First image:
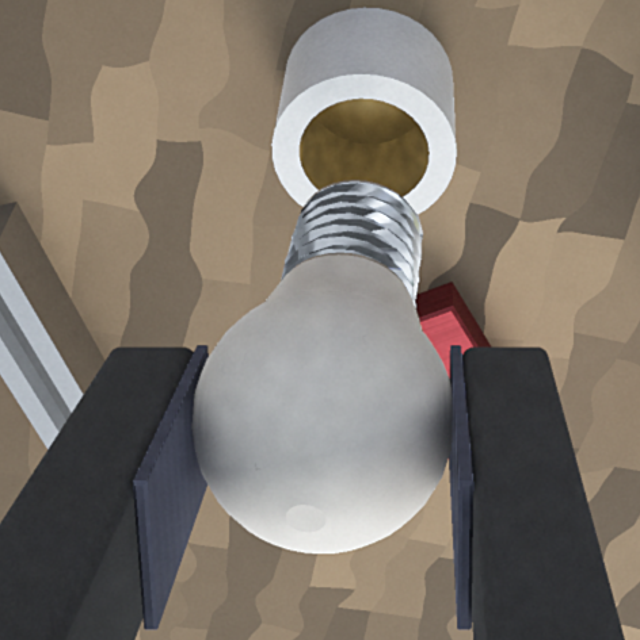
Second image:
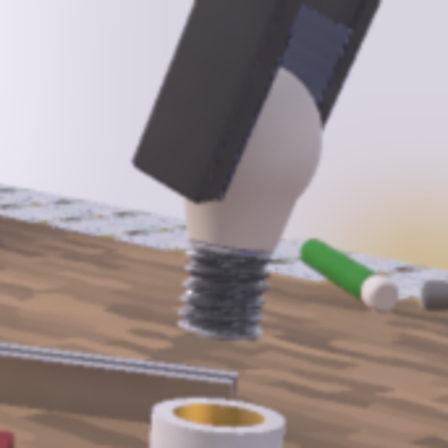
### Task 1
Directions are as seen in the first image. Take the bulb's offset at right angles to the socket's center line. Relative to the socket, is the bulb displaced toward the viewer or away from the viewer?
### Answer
Away from the viewer

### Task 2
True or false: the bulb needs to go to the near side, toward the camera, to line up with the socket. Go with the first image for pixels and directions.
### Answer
True

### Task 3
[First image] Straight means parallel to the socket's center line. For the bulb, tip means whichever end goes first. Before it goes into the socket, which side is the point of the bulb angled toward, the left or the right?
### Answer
It's angled toward the right.

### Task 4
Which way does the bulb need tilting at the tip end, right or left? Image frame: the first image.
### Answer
Left

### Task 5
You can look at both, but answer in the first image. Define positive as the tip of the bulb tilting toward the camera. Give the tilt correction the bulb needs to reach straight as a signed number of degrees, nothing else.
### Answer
2
